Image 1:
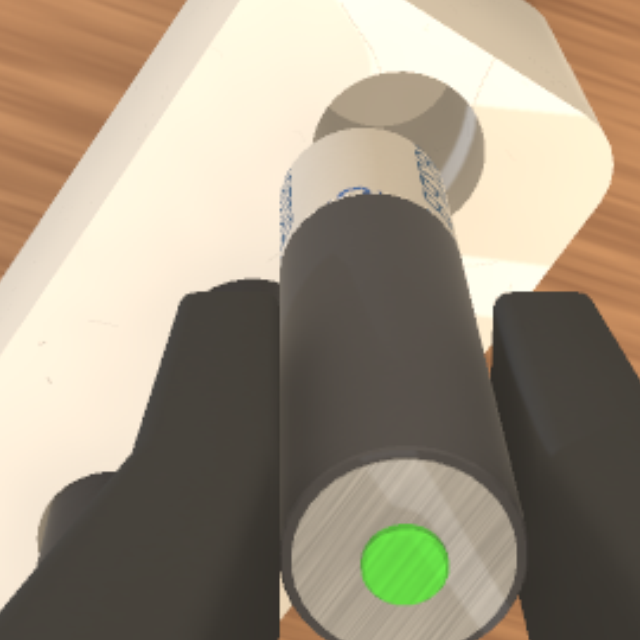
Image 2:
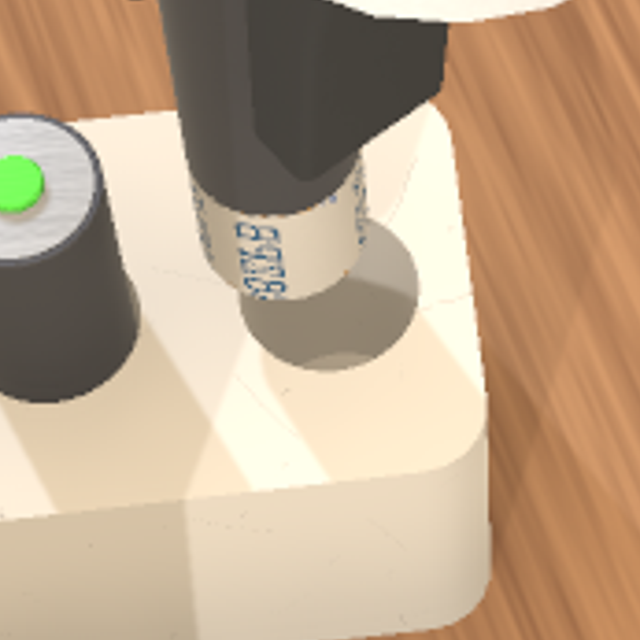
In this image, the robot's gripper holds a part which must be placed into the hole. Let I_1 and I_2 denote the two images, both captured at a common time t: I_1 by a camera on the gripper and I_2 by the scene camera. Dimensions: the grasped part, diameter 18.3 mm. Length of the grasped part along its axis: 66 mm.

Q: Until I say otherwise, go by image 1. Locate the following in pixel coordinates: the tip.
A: [362, 204]
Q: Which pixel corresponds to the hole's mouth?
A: [398, 153]
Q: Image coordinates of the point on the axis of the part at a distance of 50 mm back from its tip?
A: [391, 449]
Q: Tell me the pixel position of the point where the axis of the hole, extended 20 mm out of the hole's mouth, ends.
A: [411, 224]
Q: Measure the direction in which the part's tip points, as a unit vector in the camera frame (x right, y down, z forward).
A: [0.00, -0.29, 0.96]
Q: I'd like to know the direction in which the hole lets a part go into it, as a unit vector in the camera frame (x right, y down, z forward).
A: [0.00, -0.29, 0.96]
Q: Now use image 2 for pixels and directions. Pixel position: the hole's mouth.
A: [328, 289]
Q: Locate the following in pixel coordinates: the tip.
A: [283, 226]
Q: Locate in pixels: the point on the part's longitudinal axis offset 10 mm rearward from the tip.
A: [277, 180]
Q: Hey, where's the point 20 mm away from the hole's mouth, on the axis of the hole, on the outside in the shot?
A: [319, 200]
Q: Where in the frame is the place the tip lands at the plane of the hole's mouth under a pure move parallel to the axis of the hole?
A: [289, 271]
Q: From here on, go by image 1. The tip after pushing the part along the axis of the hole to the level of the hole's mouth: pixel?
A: [358, 169]
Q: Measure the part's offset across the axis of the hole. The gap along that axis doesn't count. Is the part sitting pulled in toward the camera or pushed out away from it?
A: Pushed out away from the camera, 1 mm.
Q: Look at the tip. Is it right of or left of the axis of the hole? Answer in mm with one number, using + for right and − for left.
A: -5
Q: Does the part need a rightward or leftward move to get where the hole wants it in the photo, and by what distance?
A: Rightward, 5 mm
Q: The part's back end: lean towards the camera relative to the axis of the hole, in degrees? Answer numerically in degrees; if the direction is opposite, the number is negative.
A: 0
